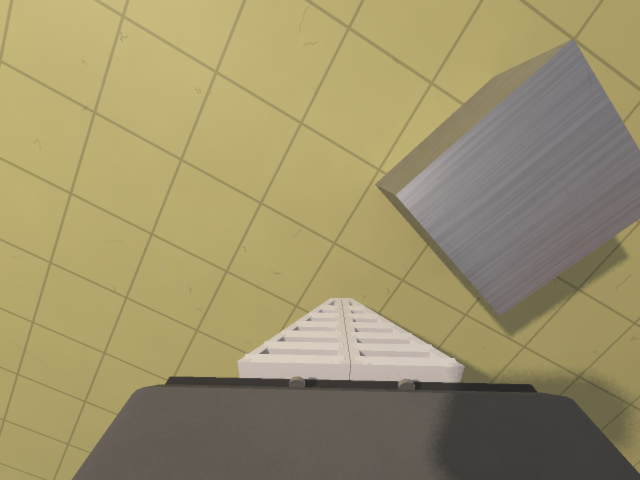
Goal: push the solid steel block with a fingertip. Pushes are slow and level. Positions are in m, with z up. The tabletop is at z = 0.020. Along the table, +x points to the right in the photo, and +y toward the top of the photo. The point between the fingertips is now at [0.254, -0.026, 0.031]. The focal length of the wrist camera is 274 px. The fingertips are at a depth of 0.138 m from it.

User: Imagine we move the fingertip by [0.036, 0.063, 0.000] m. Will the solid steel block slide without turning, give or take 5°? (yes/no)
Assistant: no

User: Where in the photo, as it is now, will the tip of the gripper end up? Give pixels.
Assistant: [426, 178]

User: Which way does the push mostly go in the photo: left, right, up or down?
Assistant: up

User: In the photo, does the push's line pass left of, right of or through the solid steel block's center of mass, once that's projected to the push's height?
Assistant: Left of it
